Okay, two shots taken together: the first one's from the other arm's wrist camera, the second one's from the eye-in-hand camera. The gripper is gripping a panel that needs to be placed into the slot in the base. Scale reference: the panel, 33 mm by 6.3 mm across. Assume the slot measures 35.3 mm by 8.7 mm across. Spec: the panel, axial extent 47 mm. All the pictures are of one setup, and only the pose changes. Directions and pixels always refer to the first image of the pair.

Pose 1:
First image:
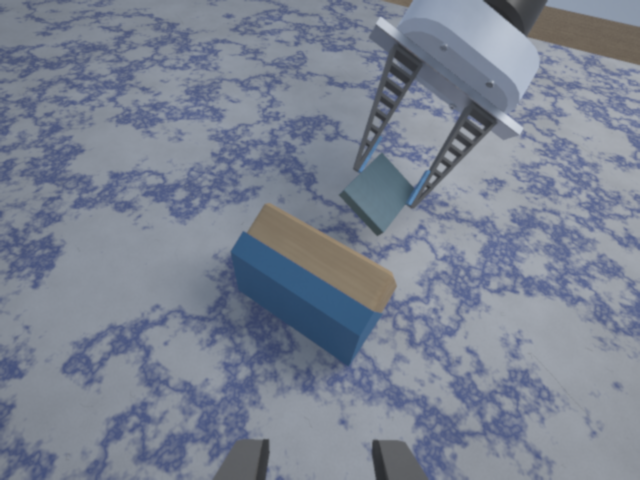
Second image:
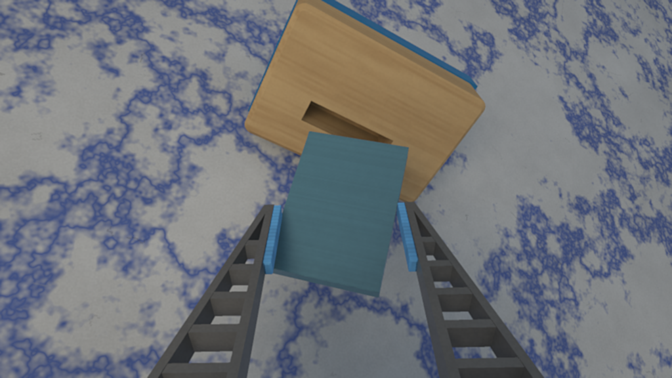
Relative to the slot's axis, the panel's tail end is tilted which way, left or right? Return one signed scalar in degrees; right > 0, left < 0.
+8
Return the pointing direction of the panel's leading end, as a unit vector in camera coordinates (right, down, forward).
[-0.55, 0.59, -0.58]

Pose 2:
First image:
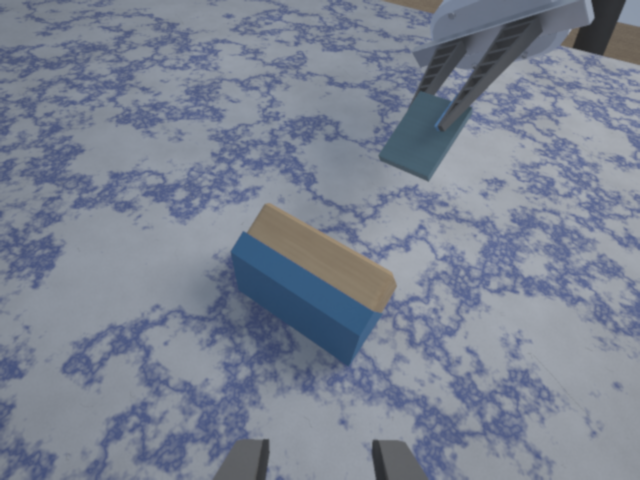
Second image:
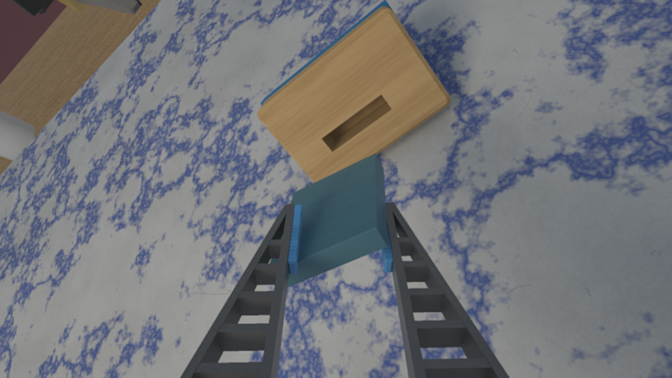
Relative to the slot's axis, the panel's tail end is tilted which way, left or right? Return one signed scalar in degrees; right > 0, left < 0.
+2
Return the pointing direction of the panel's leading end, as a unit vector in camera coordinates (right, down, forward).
[-0.55, 0.84, -0.05]

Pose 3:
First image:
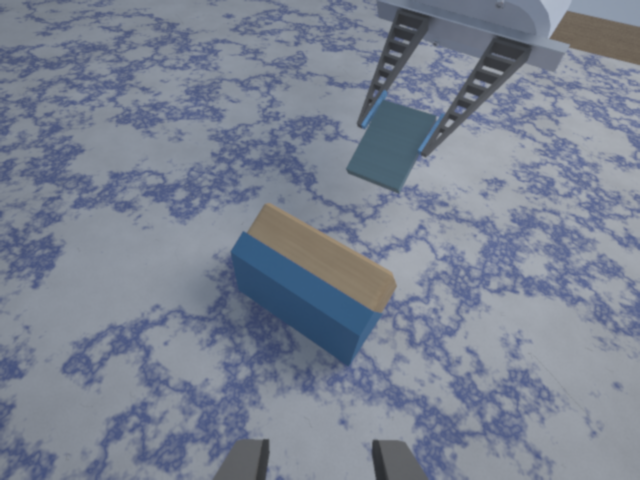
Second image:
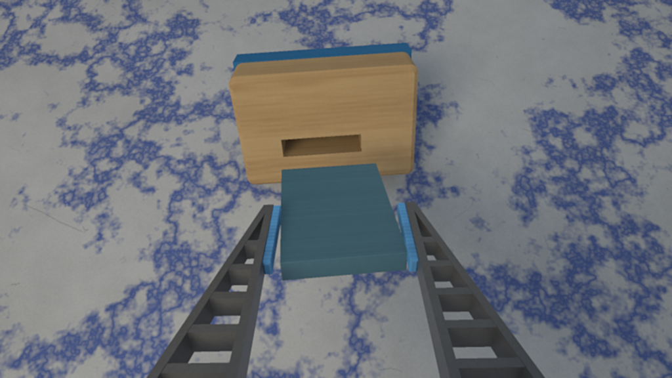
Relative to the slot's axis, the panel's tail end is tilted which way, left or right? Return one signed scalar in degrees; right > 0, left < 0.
-3
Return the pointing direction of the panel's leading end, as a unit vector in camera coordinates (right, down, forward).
[-0.47, 0.88, -0.08]

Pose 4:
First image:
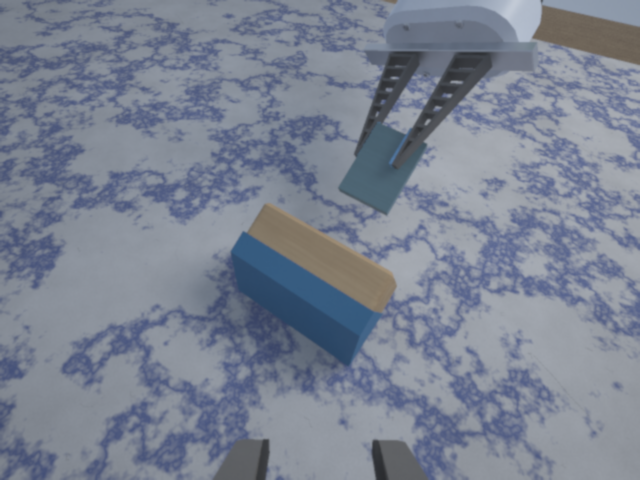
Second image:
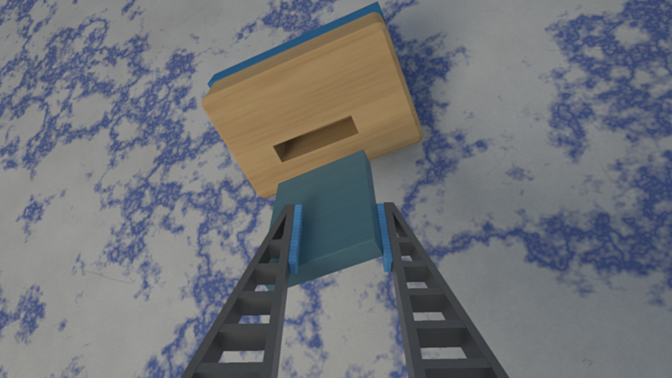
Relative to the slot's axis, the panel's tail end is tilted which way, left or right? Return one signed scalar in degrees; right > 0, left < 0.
0
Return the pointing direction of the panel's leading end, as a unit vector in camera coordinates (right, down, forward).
[-0.52, 0.85, -0.06]

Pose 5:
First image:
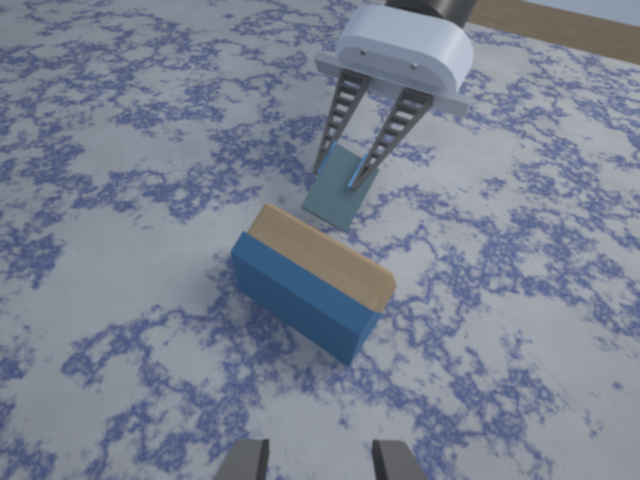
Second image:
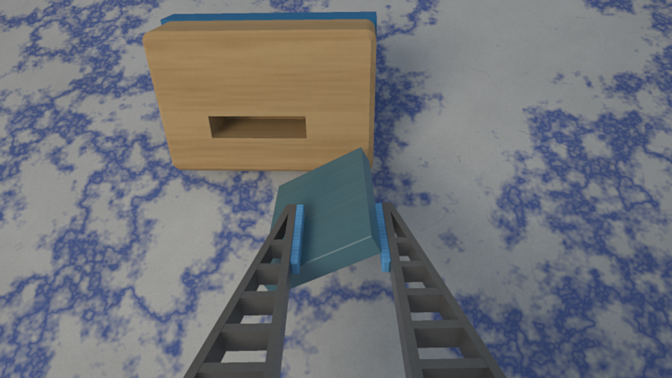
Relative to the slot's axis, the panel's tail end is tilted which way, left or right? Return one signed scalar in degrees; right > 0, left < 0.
-3
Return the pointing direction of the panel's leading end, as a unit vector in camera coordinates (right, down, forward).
[-0.47, 0.87, -0.11]

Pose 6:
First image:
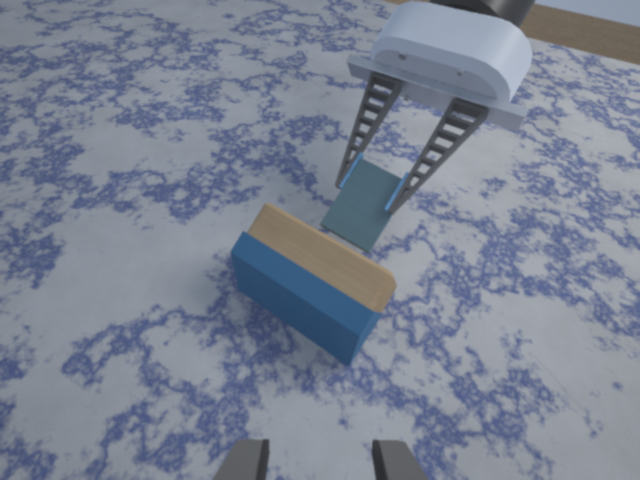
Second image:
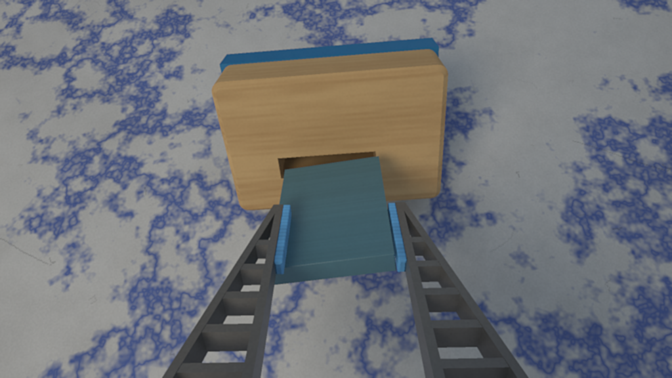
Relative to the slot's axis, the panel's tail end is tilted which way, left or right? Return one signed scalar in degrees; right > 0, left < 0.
+1
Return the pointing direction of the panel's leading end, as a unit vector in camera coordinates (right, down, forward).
[-0.53, 0.84, -0.11]
